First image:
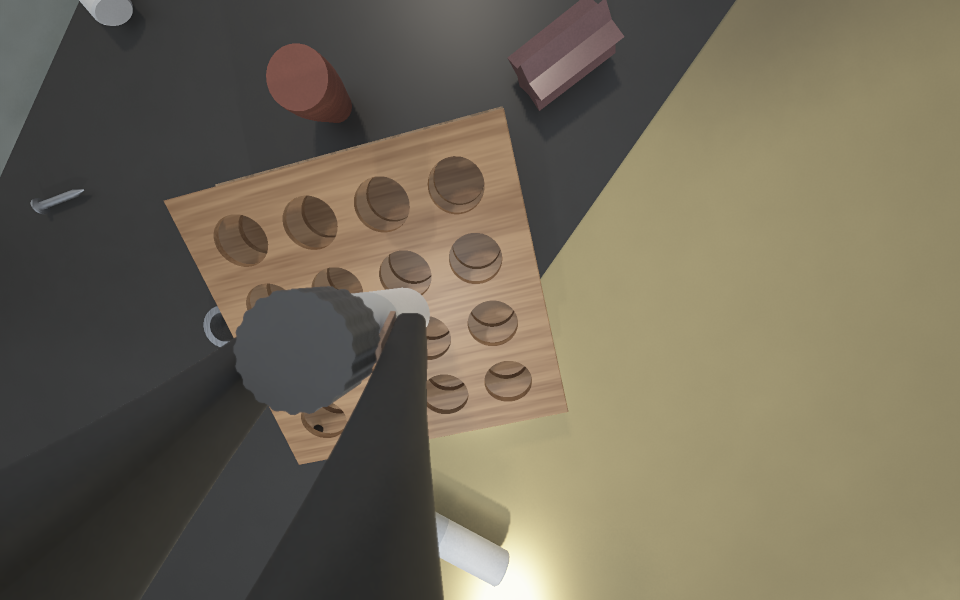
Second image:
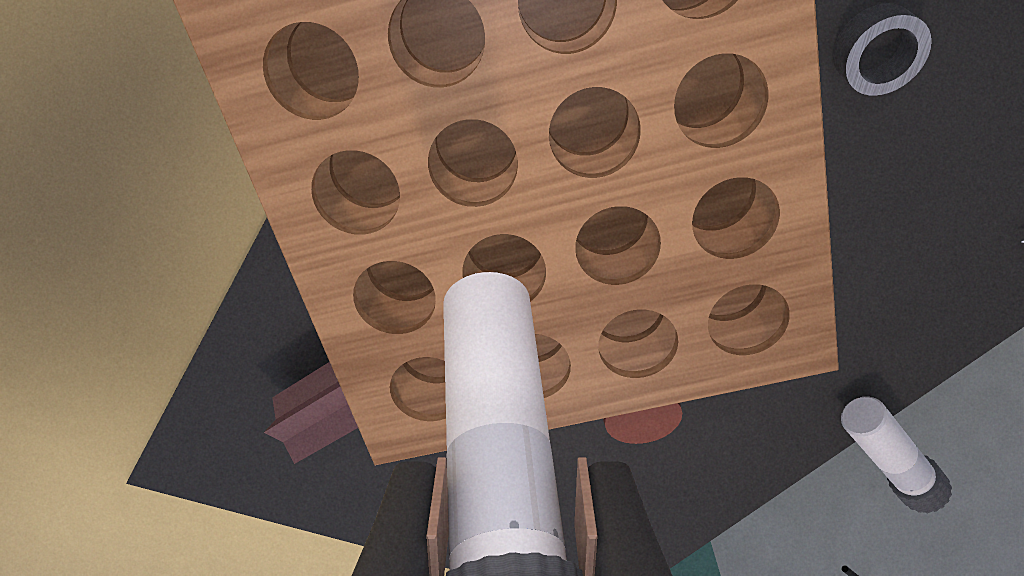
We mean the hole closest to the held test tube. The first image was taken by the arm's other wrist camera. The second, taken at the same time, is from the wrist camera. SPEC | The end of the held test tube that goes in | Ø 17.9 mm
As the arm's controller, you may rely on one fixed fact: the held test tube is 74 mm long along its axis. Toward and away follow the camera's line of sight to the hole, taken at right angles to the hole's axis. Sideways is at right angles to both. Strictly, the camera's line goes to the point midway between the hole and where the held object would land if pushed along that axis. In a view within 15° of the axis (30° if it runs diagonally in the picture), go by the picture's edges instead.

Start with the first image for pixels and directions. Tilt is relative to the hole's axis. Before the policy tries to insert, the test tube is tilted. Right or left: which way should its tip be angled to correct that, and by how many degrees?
Left, 12 degrees

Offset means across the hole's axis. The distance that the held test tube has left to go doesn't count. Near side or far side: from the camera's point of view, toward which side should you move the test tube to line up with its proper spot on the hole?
Near side

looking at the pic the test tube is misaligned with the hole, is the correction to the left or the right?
to the left

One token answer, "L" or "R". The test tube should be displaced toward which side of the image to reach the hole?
L

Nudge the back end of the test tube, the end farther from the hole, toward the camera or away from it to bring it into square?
Away from it

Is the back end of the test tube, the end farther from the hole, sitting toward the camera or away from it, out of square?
Toward the camera
